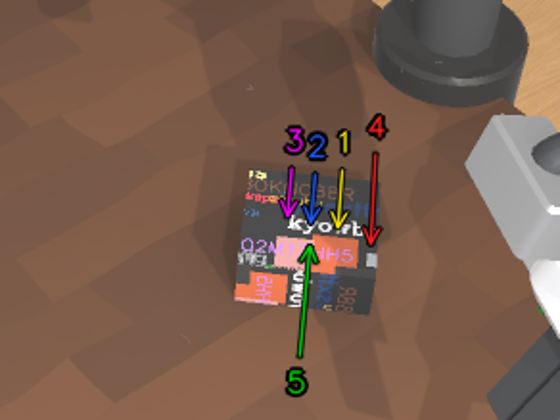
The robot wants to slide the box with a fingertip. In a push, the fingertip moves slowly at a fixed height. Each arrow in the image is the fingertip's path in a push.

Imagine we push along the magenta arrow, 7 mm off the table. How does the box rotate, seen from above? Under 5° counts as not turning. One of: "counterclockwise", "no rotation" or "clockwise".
counterclockwise
